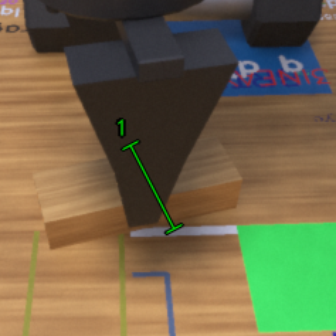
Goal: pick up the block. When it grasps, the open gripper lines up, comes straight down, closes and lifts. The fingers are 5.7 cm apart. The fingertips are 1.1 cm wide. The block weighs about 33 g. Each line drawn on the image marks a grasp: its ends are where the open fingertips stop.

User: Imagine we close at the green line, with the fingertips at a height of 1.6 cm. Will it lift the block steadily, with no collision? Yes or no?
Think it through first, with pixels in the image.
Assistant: Open fingertips: (130, 145) and (174, 228)
Way in: clear.
The fingers overlap it by 0.3 cm from their tips.
Width at the pads: 3.1 cm
Once gripped, the pads press on it head-on.
Weight: about 33 g
Center of mass: (136, 190), 0.5 cm horizontally from the middle of where it's gripped
The pads can hold that.
Answer: Yes
